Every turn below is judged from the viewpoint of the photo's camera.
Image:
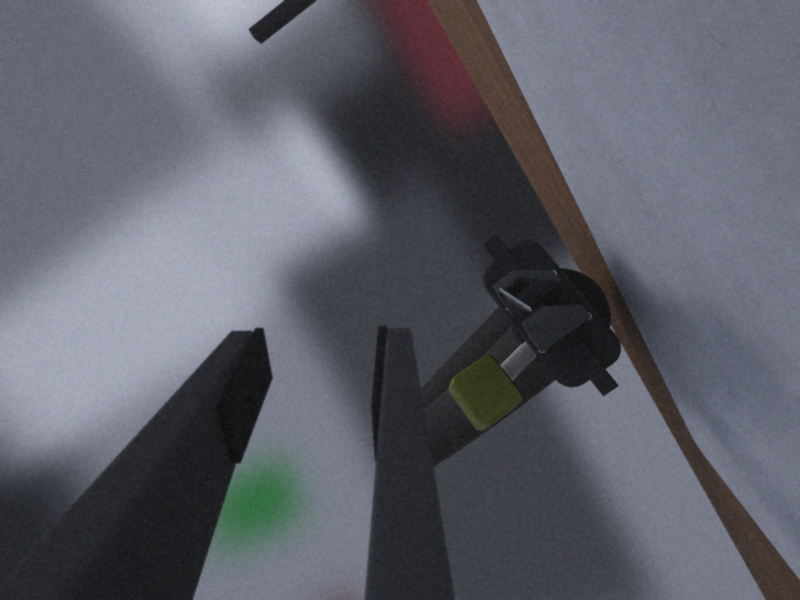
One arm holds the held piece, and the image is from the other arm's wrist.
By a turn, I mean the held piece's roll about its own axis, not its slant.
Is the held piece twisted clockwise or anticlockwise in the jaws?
anticlockwise
